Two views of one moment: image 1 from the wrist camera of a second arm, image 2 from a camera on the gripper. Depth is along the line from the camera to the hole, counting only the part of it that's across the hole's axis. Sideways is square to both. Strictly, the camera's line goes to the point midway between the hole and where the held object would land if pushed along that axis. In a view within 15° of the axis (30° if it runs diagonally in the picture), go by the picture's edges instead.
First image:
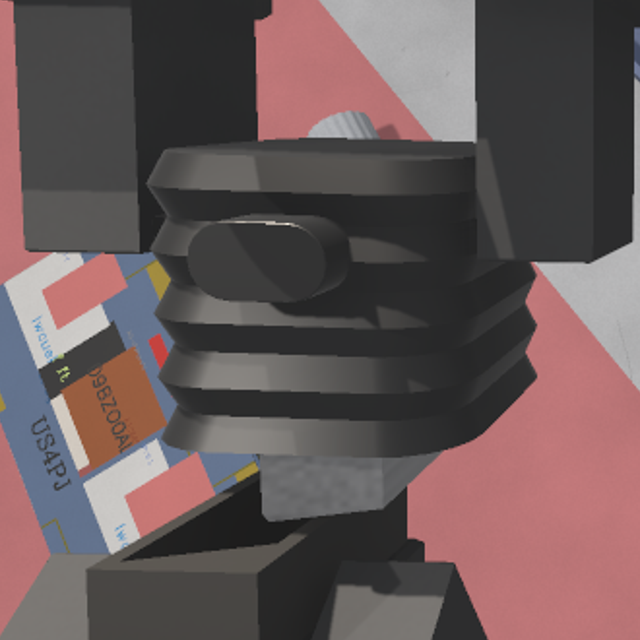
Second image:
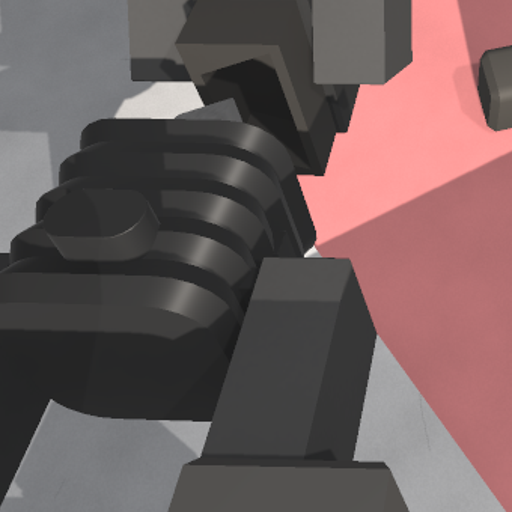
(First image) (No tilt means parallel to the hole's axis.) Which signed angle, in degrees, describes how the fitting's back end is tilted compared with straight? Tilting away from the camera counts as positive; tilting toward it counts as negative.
-3°
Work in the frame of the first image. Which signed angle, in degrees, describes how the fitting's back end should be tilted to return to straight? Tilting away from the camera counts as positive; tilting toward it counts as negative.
+3°
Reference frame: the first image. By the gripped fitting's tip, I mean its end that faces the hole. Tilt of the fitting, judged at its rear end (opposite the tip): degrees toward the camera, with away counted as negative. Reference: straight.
3°
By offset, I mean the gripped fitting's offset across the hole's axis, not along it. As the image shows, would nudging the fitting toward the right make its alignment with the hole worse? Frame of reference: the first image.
Yes
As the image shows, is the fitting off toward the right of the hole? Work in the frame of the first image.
Yes
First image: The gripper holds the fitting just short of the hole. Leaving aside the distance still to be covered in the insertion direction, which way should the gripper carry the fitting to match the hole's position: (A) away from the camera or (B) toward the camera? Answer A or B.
B
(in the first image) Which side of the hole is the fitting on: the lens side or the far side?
the far side
